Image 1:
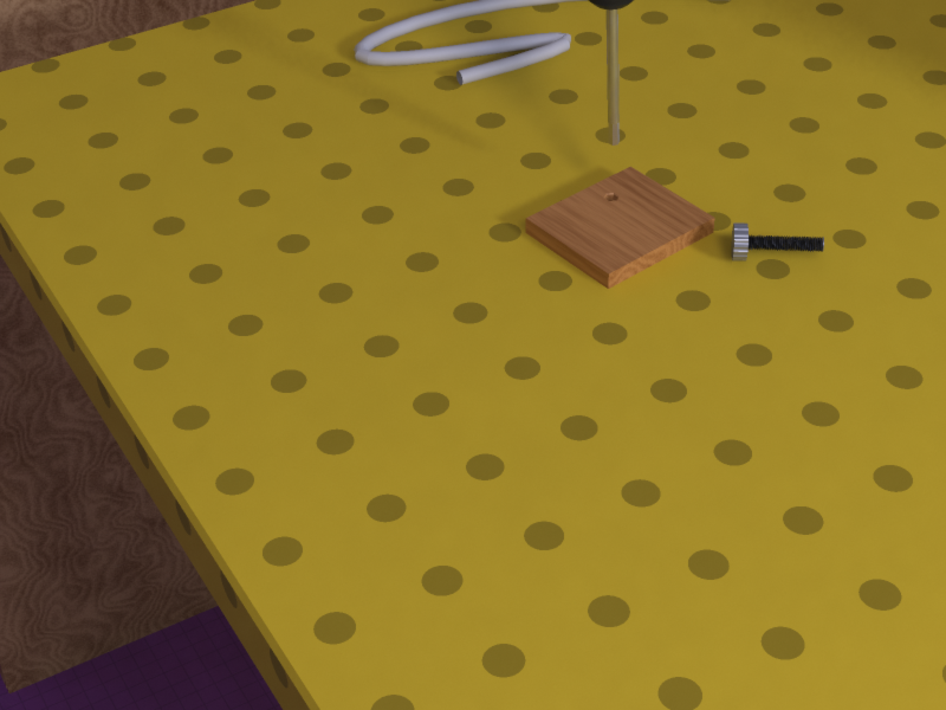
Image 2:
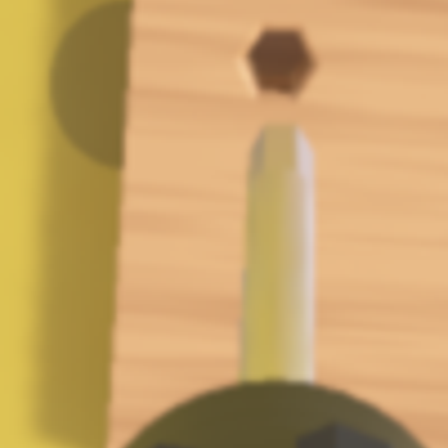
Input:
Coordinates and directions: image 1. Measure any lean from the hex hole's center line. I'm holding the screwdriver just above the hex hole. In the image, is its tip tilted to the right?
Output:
Yes
